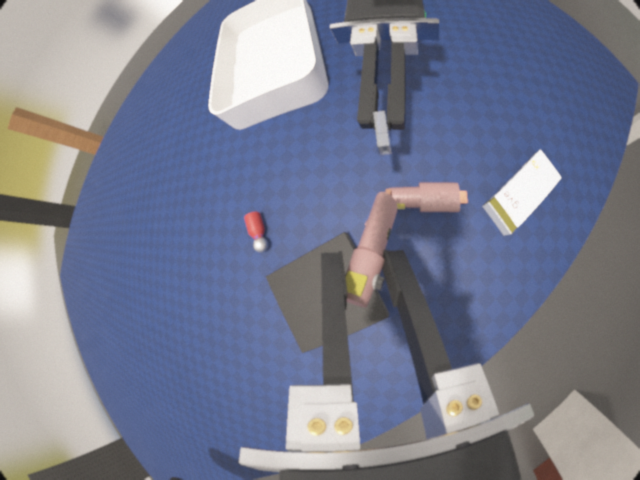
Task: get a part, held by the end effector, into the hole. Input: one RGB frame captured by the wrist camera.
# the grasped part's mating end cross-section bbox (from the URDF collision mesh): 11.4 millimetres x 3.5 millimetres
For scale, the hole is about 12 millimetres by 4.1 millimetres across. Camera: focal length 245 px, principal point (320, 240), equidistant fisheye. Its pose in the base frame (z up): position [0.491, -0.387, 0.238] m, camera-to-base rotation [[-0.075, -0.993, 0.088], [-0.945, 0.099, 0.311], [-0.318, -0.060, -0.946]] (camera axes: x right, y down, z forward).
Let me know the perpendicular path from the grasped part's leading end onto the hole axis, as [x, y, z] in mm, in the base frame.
[0.0, 0.5, 2.5]
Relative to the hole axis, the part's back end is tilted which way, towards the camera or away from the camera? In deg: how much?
towards, 22°
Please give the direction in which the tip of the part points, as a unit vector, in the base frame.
[0.87, -0.35, -0.34]
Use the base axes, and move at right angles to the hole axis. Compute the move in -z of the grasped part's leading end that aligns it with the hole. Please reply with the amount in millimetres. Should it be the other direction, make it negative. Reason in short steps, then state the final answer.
Move right ≈ -0.5 mm, along [-0.05, -1.00, -0.03]
Move away from the camera ≈ -2.4 mm, along [0.02, 0.03, -1.00]
z: -0.5 × -0.03 + -2.4 × -1.0 = 2.4 mm
=> -2.4
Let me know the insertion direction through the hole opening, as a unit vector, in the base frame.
[1.00, -0.05, 0.02]
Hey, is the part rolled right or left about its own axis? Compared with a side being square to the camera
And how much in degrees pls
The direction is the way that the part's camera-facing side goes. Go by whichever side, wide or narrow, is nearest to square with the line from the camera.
Unclear from this view: somewhere between 19° left and 9° right. I'd look again from closer, or from another side.
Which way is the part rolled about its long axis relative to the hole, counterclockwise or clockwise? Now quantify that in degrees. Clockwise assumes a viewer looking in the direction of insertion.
Hard to tell from this view: probably between 14° clockwise and 14° counterclockwise. I'd look again from closer, or from another side.
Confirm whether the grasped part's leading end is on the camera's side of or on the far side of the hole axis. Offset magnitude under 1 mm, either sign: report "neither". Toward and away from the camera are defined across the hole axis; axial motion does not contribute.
far side
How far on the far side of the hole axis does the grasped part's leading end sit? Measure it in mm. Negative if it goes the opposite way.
2.4
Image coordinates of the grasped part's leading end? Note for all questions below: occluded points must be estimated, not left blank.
(389, 193)
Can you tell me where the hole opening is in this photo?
(384, 150)
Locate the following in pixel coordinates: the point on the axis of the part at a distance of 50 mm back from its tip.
(366, 262)
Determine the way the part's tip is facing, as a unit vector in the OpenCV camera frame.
[0.38, -0.88, 0.29]
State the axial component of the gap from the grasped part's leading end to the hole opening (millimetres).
30.5 mm
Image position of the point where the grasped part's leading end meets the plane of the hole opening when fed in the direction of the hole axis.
(385, 151)
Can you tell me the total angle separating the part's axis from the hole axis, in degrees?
28°
